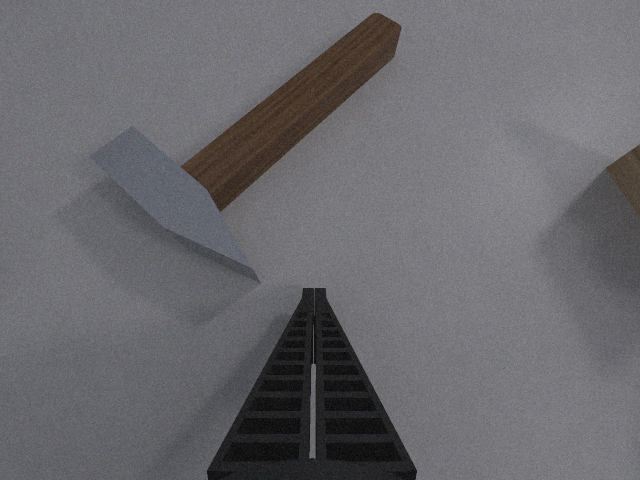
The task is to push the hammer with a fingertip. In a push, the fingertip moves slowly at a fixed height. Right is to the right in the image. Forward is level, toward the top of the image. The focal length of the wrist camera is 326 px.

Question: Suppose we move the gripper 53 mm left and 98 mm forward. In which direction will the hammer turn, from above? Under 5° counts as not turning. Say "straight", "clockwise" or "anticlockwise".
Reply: anticlockwise

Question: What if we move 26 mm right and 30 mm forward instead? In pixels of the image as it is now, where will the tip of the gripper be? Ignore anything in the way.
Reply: (362, 246)

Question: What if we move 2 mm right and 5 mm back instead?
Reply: (318, 310)

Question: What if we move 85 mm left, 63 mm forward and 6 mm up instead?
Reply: (163, 186)
